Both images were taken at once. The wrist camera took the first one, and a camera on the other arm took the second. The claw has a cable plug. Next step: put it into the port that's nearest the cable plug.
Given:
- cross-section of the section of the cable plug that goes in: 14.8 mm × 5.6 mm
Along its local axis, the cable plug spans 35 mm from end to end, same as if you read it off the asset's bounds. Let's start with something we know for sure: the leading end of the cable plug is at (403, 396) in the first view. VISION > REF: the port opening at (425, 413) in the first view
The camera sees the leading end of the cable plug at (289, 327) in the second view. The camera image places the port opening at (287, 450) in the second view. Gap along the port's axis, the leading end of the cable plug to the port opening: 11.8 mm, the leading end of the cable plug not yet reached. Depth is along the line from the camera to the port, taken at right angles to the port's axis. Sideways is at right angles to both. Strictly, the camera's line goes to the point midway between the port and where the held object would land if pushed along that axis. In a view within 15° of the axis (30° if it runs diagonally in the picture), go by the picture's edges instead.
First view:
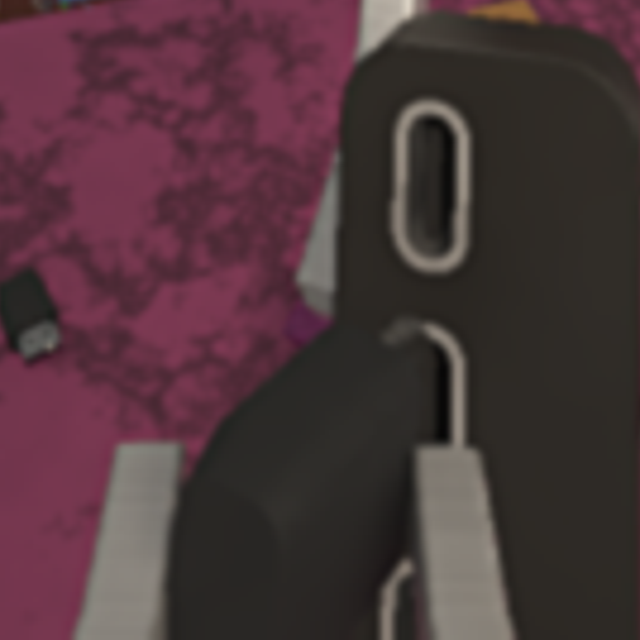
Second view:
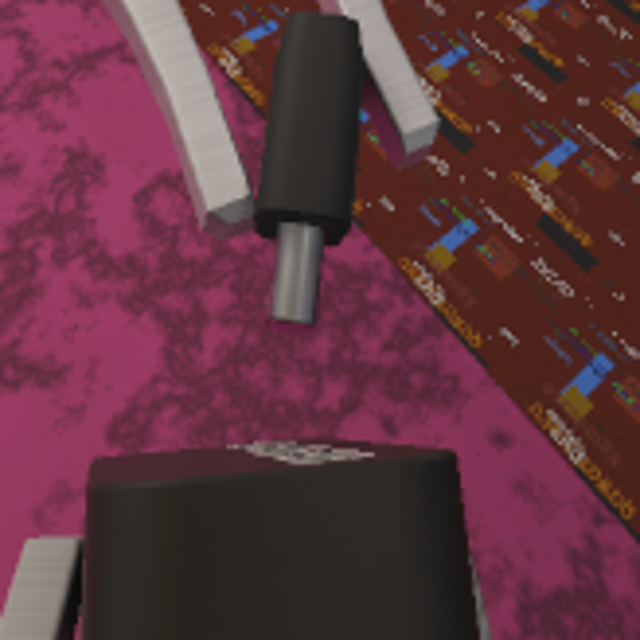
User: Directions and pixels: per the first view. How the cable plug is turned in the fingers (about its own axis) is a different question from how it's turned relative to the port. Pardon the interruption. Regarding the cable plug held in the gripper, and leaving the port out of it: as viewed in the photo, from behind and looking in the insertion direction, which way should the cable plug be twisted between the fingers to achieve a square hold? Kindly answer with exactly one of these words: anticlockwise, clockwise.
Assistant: anticlockwise
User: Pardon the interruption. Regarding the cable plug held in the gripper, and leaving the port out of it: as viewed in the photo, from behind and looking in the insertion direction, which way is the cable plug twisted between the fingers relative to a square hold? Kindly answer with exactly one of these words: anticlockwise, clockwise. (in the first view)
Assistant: clockwise
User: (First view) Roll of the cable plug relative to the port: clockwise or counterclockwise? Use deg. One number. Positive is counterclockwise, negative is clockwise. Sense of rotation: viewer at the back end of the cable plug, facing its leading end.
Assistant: -6
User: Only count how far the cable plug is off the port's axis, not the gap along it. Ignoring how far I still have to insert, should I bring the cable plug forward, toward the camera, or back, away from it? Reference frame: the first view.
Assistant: I should bring it back.
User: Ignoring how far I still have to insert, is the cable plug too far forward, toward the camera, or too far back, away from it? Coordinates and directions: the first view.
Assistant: It's too far forward.
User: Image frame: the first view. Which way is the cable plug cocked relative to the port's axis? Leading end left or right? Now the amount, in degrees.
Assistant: right, 10°
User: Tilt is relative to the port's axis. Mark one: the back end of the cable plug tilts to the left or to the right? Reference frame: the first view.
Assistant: left
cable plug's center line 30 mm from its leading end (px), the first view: (249, 569)
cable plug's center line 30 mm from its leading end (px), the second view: (317, 69)
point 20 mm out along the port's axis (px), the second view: (278, 256)
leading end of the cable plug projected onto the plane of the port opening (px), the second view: (296, 452)
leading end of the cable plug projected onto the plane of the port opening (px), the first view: (428, 341)
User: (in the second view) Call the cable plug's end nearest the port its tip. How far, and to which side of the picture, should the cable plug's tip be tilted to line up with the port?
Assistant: 11° to the right
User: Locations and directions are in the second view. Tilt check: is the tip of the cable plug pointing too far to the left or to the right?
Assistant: left
